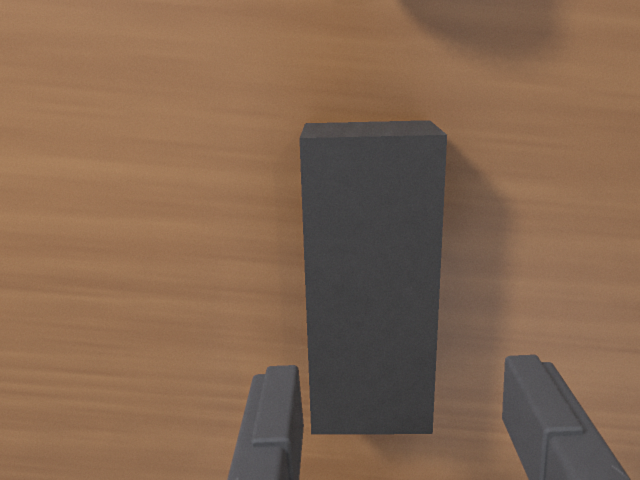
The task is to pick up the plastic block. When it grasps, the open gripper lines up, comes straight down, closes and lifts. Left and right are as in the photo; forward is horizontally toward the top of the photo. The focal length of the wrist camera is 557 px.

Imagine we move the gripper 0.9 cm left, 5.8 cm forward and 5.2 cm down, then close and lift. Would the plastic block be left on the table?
Yes.

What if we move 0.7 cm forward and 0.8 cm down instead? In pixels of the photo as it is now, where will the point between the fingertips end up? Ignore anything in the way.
[398, 344]
